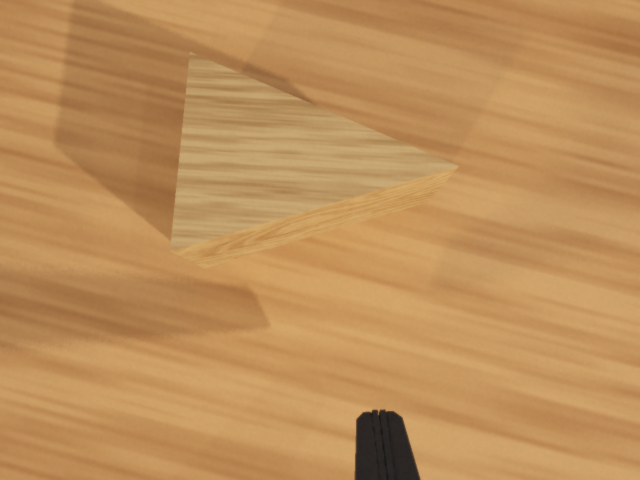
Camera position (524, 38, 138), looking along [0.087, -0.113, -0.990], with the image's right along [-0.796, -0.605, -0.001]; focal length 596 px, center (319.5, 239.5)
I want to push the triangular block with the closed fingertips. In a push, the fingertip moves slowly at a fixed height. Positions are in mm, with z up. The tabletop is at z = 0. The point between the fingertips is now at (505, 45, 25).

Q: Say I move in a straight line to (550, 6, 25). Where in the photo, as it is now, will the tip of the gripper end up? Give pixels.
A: (315, 115)

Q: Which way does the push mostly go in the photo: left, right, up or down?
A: up

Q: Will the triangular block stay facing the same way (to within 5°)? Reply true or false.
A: false
